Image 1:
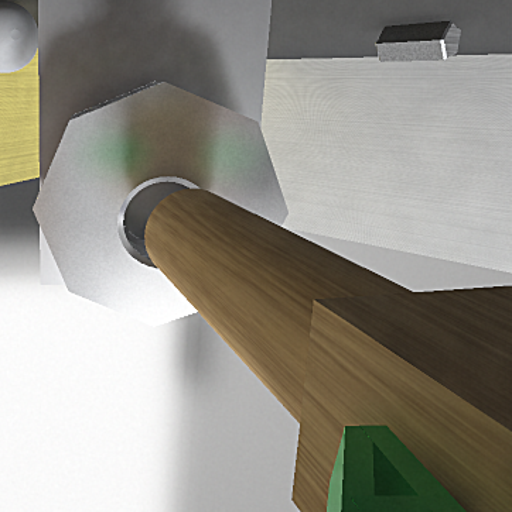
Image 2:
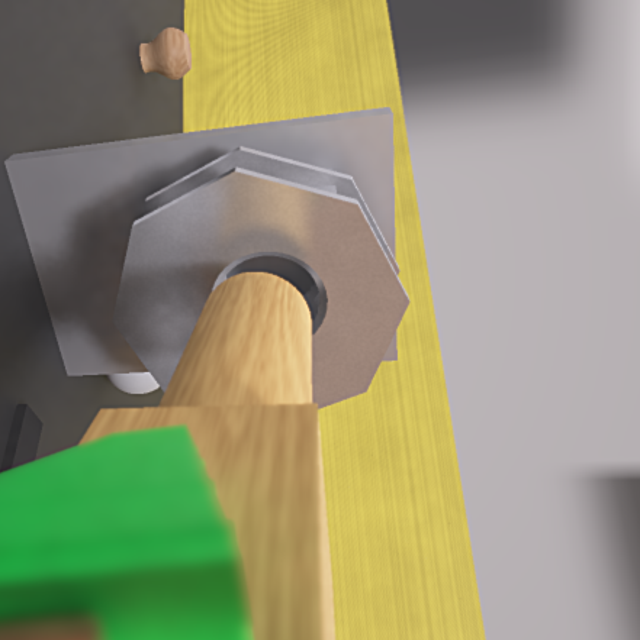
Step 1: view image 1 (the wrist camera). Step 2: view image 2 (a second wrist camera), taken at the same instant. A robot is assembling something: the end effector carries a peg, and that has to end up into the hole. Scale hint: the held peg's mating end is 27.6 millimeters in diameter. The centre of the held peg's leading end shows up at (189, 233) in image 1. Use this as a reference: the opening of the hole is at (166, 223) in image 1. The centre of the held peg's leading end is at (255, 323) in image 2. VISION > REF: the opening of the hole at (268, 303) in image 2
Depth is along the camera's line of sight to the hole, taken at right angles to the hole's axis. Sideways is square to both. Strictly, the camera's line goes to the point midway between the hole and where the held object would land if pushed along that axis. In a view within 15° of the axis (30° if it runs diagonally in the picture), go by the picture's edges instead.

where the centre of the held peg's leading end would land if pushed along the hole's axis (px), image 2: (258, 291)
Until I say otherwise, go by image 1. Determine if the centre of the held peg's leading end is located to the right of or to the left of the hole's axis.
right
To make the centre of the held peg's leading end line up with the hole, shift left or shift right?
left
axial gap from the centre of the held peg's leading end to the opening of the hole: 16.6 mm
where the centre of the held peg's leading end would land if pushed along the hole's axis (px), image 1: (178, 217)
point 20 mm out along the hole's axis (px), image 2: (266, 343)
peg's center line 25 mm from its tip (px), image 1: (231, 265)
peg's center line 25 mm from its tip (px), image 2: (247, 364)
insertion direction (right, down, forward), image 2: [0.15, -0.47, 0.87]
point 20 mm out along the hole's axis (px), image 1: (177, 244)
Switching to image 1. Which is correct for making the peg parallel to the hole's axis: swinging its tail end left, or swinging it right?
left
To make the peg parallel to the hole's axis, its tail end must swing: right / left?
left
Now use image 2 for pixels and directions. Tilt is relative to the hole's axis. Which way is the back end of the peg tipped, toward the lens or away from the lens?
Toward the lens
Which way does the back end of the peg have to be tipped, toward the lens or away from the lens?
Away from the lens
